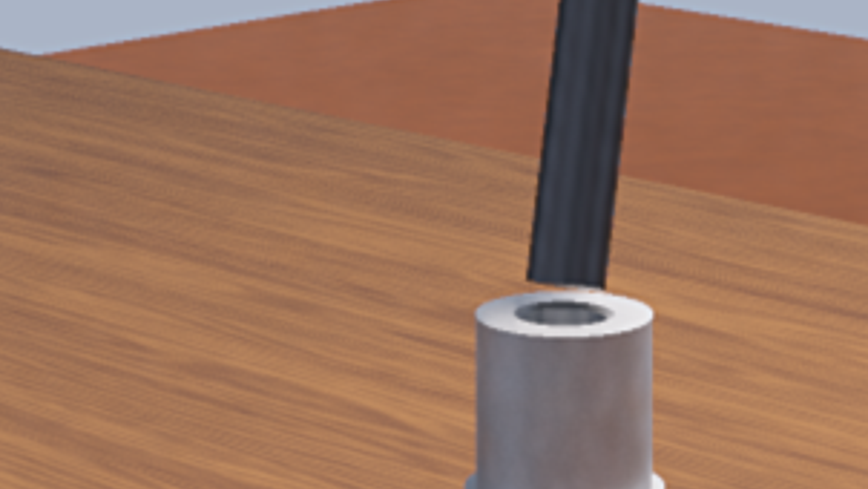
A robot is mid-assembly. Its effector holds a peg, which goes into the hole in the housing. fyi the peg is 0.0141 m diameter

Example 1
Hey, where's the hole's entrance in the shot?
(564, 313)

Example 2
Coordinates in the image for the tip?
(565, 286)

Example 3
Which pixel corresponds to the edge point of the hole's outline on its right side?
(608, 313)

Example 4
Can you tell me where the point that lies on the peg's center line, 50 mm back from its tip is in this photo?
(598, 1)

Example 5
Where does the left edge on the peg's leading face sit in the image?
(525, 281)

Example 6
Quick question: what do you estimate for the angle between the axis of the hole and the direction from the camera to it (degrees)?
76 deg

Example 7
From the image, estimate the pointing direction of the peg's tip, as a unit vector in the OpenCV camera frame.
[-0.12, 0.98, -0.18]

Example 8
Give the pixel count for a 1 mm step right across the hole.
5.8

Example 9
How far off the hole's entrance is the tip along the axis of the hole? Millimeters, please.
3.9 mm

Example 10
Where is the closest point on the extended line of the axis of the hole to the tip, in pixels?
(564, 291)

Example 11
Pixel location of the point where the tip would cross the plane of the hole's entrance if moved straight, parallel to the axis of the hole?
(565, 308)

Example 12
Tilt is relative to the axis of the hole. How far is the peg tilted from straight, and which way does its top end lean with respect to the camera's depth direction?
17 degrees, top end away from the camera

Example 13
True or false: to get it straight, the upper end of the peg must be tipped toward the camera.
True

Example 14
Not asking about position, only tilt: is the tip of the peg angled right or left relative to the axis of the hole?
left

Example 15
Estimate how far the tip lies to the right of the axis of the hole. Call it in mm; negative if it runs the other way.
0.2
